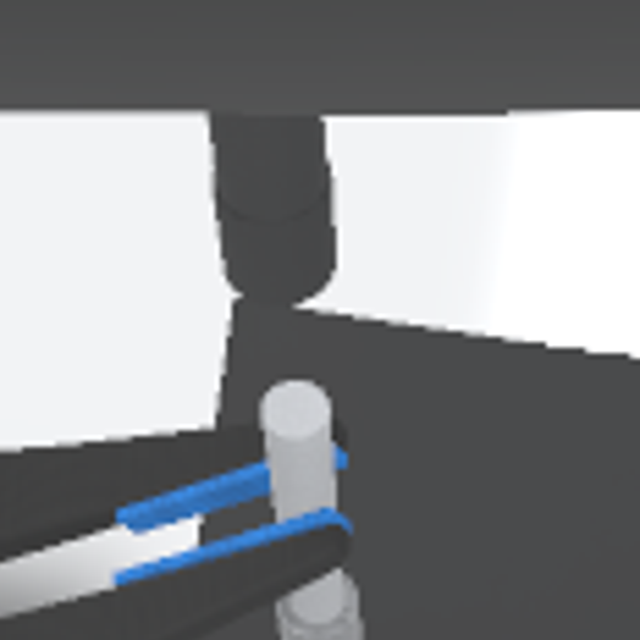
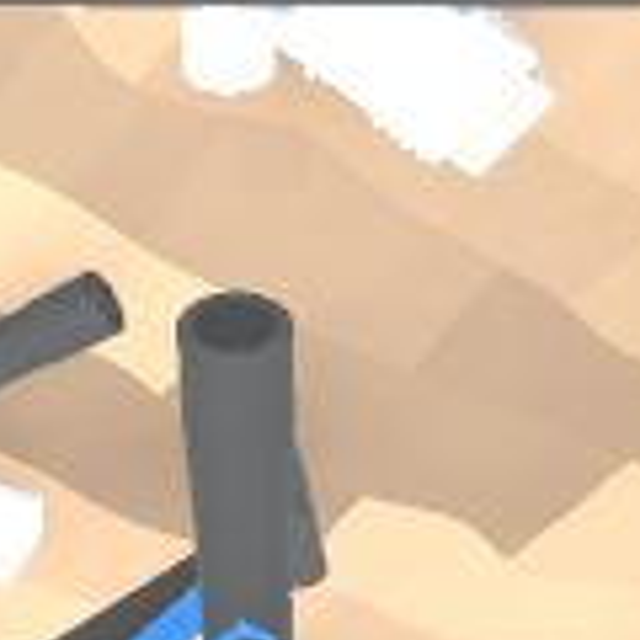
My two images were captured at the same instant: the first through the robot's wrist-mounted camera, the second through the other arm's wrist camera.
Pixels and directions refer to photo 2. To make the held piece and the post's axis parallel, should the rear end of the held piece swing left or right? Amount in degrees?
0 deg
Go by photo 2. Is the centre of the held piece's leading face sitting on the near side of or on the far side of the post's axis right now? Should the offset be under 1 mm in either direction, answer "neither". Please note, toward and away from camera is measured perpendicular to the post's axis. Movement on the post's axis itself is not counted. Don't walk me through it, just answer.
neither
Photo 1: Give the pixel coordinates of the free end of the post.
[295, 409]
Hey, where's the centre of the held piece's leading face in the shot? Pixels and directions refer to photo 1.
[280, 262]
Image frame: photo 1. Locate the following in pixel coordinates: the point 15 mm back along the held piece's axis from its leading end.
[272, 183]
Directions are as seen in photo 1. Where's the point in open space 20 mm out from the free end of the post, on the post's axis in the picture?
[286, 328]
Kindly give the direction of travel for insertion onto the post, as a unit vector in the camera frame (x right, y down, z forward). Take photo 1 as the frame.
[-0.01, 0.75, 0.66]
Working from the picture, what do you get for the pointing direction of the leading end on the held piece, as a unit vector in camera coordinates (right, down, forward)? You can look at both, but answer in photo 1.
[-0.01, 0.75, 0.66]
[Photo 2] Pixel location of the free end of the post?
[228, 71]
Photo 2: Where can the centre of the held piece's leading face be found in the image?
[235, 324]
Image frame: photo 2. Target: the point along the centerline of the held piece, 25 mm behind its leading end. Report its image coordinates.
[240, 476]
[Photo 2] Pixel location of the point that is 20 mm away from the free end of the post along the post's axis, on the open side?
[232, 226]
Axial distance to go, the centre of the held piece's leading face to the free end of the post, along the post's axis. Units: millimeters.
34.1 mm
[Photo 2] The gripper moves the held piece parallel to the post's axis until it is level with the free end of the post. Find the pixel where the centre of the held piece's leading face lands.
[228, 71]
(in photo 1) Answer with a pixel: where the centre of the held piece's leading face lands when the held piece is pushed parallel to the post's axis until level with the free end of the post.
[295, 409]
